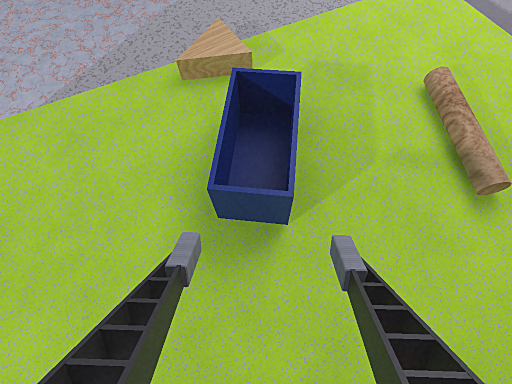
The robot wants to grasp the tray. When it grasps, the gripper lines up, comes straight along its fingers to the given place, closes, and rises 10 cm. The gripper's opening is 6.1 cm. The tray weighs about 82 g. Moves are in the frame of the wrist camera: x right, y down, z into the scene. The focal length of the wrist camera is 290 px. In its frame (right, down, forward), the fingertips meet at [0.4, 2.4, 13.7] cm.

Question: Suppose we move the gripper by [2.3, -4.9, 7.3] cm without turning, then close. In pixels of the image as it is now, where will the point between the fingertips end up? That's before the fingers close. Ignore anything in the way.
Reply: [293, 158]

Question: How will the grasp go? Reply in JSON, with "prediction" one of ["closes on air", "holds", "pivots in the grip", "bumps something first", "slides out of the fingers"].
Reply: {"prediction": "holds"}
